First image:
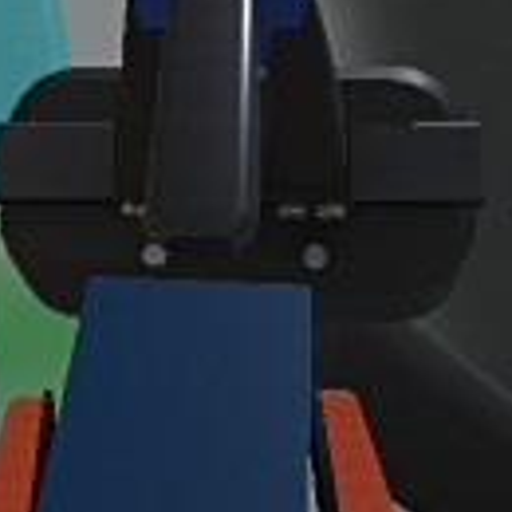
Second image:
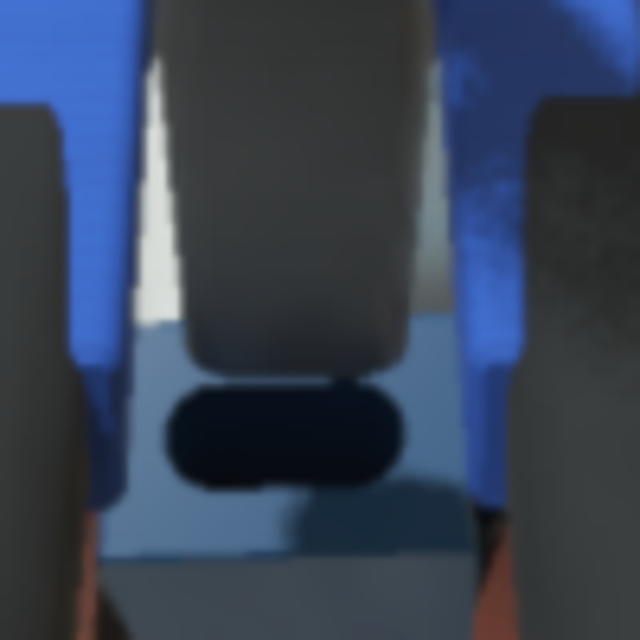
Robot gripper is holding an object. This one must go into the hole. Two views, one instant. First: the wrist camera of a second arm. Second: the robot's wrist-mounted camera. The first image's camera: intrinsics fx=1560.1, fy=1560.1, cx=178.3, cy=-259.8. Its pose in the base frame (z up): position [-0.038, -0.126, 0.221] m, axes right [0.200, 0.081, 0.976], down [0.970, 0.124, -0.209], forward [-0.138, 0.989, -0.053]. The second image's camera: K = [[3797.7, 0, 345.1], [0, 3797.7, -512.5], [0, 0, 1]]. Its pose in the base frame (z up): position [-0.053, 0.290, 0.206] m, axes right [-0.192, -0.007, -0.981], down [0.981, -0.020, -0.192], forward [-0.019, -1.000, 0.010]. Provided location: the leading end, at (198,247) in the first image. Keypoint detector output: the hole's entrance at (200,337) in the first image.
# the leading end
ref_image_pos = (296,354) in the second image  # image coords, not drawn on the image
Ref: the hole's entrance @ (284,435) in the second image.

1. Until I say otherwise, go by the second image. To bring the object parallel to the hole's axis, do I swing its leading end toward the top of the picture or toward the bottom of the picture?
up
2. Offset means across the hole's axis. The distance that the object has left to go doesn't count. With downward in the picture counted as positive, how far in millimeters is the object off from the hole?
-2.2 mm
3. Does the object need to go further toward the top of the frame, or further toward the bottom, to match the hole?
Further toward the bottom
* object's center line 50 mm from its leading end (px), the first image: (212,23)
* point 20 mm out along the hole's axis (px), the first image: (213,227)
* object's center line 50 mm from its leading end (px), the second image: (294,70)
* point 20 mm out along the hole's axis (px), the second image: (271,364)
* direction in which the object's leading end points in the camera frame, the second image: [-0.01, 0.48, 0.88]
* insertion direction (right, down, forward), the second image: [0.02, 0.43, 0.90]
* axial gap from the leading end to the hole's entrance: 13.0 mm
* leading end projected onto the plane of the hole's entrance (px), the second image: (303,400)
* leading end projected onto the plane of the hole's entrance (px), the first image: (189,320)
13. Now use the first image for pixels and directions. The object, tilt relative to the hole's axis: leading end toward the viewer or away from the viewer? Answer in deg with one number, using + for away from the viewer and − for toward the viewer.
3
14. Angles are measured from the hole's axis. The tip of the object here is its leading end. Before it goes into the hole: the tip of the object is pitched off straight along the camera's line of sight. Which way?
Away from the lens
